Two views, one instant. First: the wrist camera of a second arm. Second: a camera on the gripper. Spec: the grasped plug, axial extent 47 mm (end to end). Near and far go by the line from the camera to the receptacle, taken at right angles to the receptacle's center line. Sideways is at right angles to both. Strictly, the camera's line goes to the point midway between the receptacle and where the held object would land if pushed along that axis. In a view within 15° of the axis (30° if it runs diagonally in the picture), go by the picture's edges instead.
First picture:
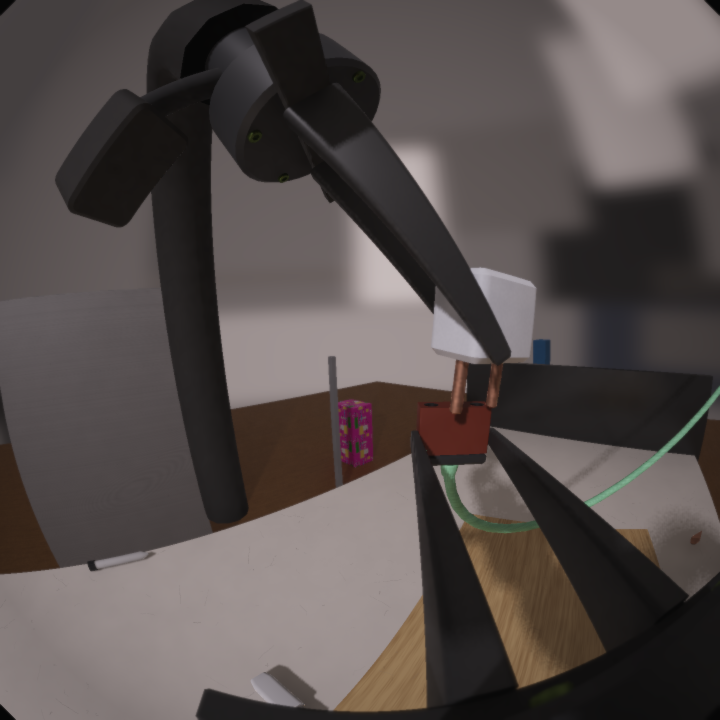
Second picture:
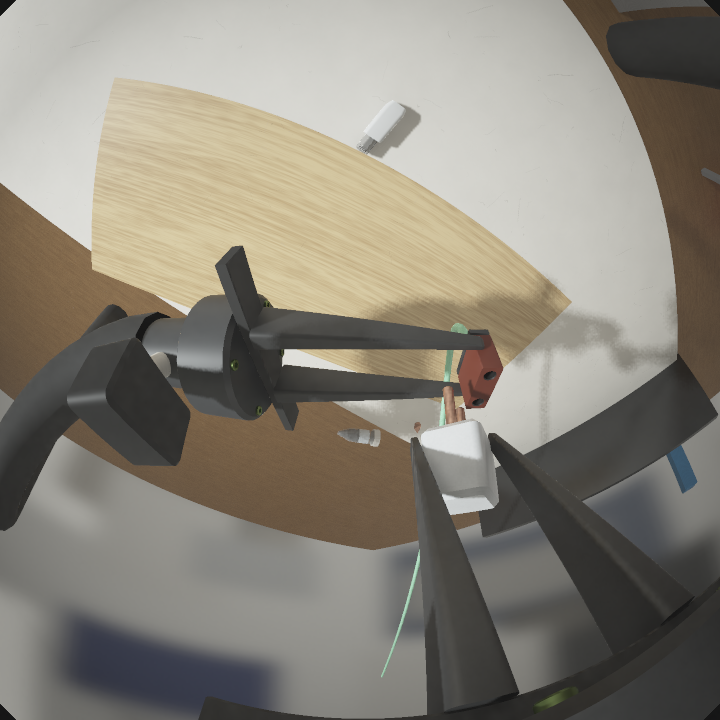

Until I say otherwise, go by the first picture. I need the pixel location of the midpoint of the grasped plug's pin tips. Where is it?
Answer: (474, 409)
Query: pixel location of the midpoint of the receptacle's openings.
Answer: (454, 404)
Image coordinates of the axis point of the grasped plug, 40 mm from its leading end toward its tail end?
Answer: (487, 296)
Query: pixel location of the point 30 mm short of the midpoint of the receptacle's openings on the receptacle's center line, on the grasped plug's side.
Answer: (457, 328)
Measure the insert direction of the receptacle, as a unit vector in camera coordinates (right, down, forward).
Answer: [-0.01, 0.99, 0.10]
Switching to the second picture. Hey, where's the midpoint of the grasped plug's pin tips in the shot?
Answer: (454, 399)
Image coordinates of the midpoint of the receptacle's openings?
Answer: (483, 389)
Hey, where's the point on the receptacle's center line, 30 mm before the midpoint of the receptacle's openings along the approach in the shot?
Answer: (500, 450)
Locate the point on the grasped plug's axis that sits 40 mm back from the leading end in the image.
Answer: (463, 488)
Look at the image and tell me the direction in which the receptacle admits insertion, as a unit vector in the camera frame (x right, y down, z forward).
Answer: [0.00, -0.73, 0.68]
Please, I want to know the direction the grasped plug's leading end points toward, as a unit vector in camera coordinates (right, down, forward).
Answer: [0.06, -0.77, 0.63]
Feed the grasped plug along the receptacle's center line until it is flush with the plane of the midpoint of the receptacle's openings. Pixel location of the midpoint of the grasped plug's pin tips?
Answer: (453, 396)
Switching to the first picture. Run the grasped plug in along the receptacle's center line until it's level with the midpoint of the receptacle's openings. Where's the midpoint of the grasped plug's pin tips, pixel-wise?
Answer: (473, 413)
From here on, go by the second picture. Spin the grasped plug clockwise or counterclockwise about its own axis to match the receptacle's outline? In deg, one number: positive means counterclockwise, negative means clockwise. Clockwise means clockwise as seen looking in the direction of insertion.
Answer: -29
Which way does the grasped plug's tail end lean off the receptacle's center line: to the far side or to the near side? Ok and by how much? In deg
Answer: far side, 2 degrees
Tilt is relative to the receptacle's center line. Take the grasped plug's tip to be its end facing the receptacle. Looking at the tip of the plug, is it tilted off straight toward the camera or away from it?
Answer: Toward
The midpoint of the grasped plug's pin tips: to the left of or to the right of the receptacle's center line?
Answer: left
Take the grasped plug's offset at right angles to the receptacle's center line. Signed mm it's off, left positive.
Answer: 13.8 mm
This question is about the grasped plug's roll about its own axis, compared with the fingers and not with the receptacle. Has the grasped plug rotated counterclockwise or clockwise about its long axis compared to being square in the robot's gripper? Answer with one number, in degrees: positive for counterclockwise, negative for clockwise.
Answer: +30
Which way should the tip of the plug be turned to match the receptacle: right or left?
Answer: Left
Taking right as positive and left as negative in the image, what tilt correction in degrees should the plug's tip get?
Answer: -5°
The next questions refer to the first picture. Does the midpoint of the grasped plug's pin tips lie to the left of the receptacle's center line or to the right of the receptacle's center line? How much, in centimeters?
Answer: right, 0.77 cm
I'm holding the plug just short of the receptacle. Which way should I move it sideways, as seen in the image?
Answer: Left.
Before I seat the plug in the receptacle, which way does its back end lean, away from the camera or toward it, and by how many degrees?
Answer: Toward the camera, by 2 degrees.
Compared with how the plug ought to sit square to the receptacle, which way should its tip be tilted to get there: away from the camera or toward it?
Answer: Toward it
